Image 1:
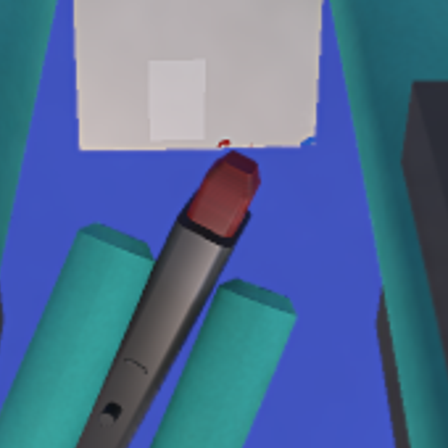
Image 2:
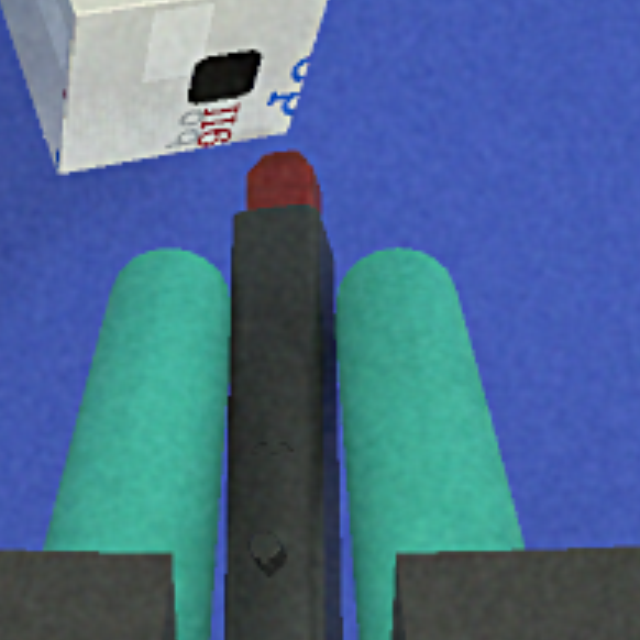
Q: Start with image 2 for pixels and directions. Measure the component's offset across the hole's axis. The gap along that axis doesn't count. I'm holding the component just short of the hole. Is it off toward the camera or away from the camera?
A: It's off away from the camera.
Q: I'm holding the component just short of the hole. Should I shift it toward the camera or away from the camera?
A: I should shift it toward the camera.
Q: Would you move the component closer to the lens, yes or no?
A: Yes
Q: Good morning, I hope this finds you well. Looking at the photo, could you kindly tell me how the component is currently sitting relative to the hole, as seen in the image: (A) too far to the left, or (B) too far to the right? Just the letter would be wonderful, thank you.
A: B
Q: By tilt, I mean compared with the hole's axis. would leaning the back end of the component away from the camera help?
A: yes
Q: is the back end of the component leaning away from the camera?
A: no
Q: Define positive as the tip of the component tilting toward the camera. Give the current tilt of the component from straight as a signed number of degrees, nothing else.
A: -7
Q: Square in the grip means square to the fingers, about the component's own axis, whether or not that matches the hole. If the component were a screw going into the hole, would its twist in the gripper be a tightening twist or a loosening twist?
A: It would be a loosening twist of 11 degrees.
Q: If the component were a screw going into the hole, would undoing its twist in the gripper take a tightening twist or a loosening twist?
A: It would take a tightening twist of 11 degrees.
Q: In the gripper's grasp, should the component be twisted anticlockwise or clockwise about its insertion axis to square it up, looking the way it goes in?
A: Clockwise
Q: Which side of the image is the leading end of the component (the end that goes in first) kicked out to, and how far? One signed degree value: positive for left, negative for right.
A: -20°
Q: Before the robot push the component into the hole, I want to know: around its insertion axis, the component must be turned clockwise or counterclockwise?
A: Clockwise
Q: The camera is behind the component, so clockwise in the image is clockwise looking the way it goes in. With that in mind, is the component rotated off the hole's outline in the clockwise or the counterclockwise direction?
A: It's rotated off in the counterclockwise direction.
